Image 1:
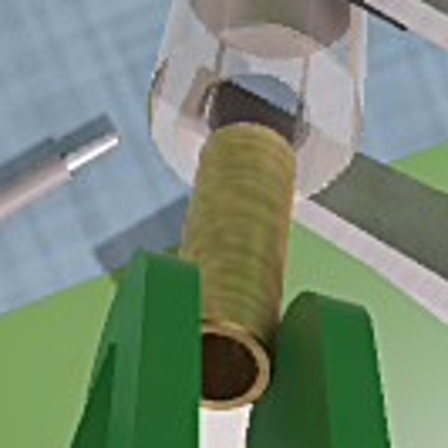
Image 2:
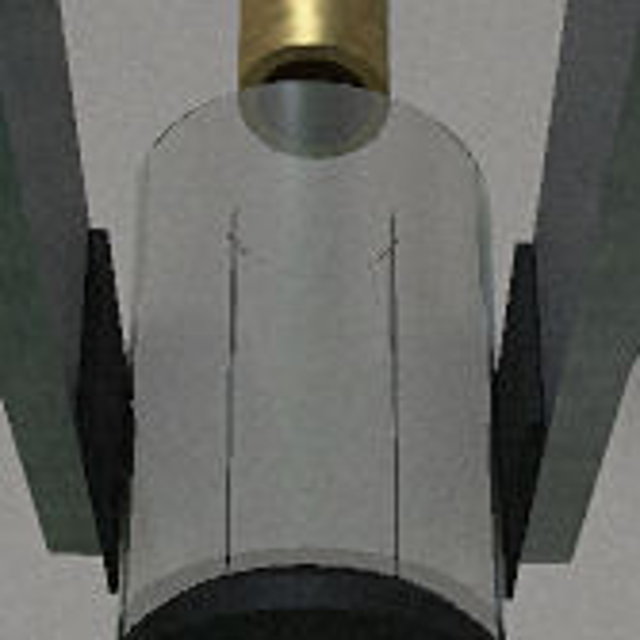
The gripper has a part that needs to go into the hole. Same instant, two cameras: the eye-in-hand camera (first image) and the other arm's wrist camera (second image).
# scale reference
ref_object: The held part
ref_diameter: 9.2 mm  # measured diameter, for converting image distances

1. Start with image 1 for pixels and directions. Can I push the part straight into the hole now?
Yes. It's lined up and straight, so slide it straight in.
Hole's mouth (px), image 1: (253, 119)
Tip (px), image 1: (247, 165)
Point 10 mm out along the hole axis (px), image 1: (244, 177)
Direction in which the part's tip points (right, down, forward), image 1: [0.14, -0.52, 0.84]
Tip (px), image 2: (314, 103)
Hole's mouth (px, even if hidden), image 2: (313, 213)
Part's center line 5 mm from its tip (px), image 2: (314, 37)
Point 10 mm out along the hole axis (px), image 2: (313, 77)
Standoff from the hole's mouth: 8.0 mm
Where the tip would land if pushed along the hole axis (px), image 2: (313, 212)
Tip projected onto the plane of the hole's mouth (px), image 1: (254, 119)
